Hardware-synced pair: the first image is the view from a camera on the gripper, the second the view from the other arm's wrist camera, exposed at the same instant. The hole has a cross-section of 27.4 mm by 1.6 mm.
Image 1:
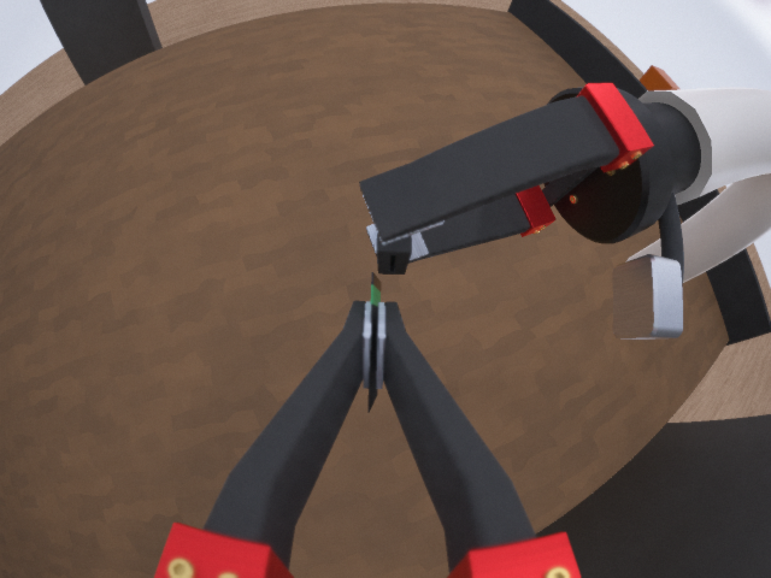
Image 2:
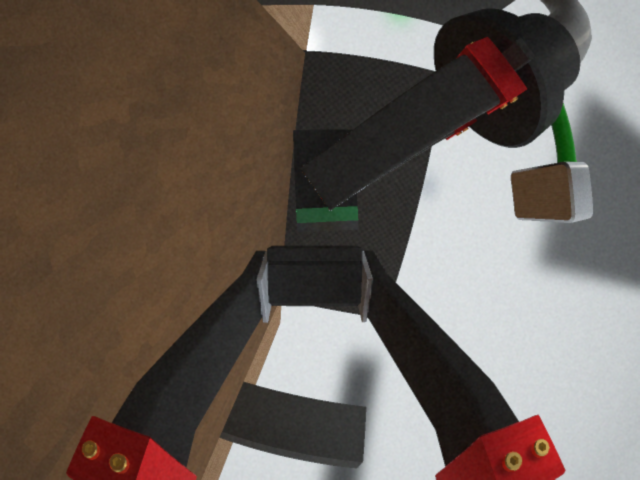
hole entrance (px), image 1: [392, 264]
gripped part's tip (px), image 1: [377, 277]
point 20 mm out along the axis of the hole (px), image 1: [391, 318]
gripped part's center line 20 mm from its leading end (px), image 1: [375, 334]
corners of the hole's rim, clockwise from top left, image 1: [391, 255], [396, 255], [393, 272], [389, 272]
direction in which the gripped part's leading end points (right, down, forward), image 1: [0.03, -0.99, 0.10]
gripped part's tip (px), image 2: [328, 231]
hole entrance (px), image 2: [314, 246]
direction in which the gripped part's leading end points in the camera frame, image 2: [0.05, 1.00, 0.06]
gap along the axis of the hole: 6.2 mm
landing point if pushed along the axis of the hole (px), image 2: [328, 245]
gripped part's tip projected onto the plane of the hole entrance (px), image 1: [377, 260]
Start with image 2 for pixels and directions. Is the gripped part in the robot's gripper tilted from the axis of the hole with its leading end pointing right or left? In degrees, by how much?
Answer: 3.1 degrees right
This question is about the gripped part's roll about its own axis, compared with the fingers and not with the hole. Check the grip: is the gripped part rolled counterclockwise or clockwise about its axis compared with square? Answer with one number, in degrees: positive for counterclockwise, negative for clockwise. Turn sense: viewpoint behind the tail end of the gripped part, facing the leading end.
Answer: 6.4
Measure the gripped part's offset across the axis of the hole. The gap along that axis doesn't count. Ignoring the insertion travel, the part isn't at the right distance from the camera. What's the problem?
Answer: It's too far from the camera.
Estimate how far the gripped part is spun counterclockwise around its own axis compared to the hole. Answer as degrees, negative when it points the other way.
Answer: 4.7
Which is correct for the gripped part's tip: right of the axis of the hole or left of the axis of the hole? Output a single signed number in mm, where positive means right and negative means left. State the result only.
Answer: 5.7
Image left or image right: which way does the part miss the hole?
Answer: Image right
